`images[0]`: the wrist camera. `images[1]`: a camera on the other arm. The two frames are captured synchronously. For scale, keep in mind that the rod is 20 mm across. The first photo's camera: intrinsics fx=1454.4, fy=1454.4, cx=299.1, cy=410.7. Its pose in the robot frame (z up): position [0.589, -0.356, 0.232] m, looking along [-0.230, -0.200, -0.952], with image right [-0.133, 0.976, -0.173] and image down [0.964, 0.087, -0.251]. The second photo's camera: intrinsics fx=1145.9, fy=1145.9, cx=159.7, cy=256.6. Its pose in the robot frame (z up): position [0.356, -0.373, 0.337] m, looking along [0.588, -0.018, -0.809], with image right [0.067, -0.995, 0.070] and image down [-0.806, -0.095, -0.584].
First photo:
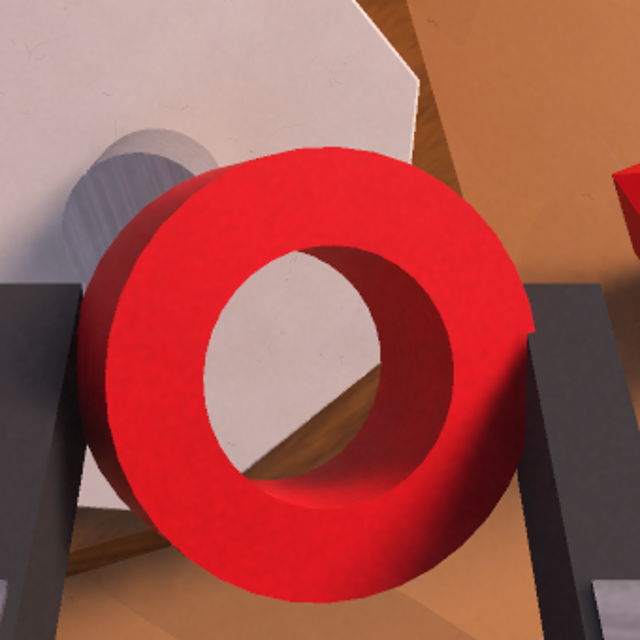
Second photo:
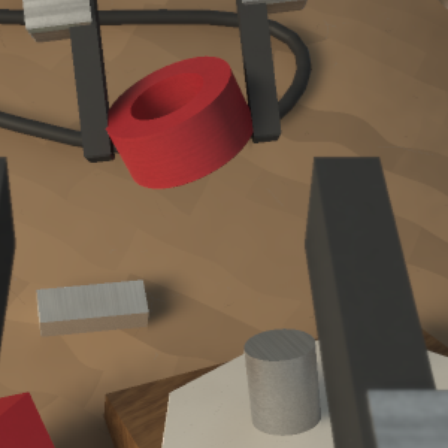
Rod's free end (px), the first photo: (140,231)
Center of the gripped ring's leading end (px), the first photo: (272,364)
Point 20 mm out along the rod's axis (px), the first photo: (122,265)
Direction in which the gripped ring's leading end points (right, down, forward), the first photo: [-0.30, -0.09, 0.95]
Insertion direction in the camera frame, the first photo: [0.00, -0.31, 0.95]
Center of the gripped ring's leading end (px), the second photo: (192,147)
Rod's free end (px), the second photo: (279,344)
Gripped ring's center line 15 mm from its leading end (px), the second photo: (168,100)
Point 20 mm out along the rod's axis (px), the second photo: (273,279)
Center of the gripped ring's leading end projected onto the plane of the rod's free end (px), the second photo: (216,351)
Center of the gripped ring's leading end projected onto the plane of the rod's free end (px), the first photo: (280,231)
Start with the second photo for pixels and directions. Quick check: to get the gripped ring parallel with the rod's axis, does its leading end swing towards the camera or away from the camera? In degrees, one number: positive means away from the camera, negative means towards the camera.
-13
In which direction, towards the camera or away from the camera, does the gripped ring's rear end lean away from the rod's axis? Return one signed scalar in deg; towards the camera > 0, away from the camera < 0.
13
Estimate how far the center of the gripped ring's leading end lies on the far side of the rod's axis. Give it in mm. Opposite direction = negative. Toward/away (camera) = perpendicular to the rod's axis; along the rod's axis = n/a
-0.5
